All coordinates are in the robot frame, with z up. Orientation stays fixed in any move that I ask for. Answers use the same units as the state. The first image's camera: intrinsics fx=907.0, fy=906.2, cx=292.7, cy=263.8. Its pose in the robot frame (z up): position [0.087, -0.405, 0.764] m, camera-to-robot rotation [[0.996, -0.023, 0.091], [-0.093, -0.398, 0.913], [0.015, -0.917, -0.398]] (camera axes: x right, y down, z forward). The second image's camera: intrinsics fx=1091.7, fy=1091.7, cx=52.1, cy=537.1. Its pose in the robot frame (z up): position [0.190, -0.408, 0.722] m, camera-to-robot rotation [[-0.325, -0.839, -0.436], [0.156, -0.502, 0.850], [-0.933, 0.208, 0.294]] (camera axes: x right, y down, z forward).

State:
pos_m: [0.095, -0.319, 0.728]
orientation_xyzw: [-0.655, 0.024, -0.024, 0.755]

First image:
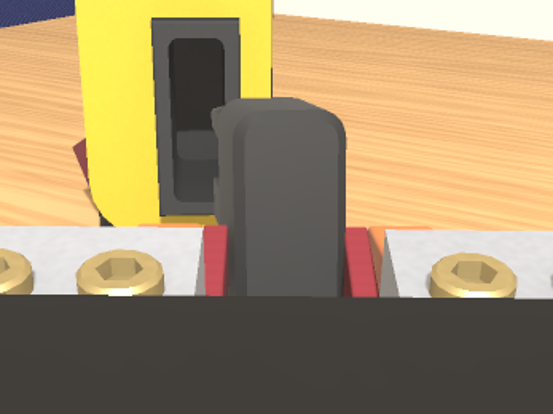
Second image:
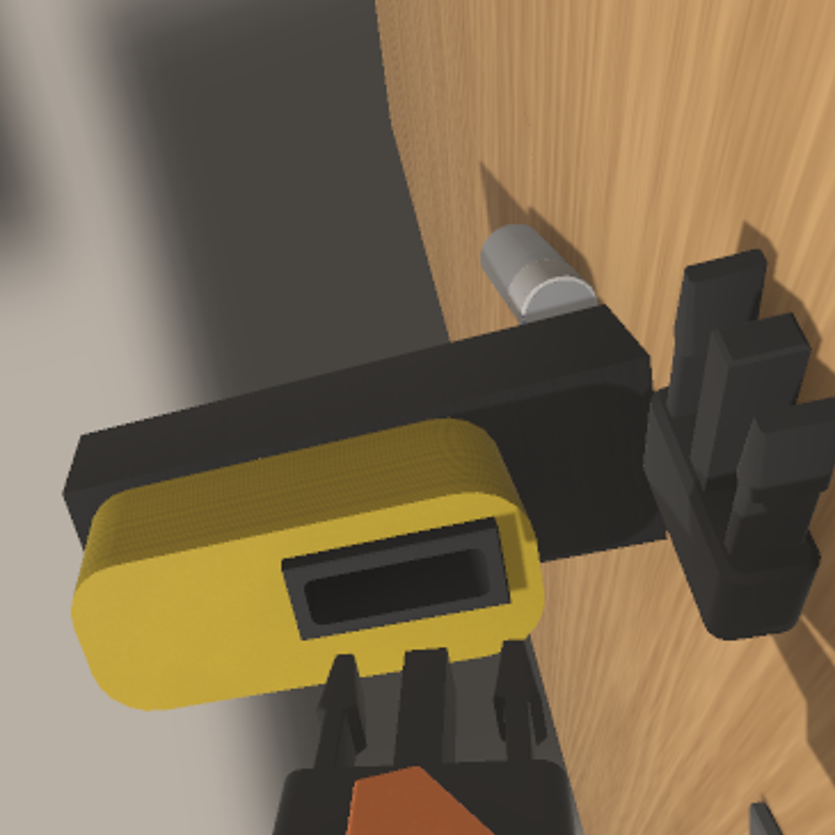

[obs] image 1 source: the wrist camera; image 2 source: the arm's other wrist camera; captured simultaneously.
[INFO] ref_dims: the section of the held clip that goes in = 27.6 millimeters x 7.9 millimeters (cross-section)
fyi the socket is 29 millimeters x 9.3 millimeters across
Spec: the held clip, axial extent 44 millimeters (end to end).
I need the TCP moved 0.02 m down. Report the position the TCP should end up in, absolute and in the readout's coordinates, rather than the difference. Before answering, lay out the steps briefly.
Now at [0.095, -0.319, 0.728]
Move by [0.000, 0.000, -0.020]
x: 0.095 + 0.000 = 0.095
y: -0.319 + 0.000 = -0.319
z: 0.728 - 0.020 = 0.708
Answer: [0.095, -0.319, 0.708]
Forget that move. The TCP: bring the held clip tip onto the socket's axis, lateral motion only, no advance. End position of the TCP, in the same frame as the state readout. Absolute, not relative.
[0.089, -0.319, 0.730]
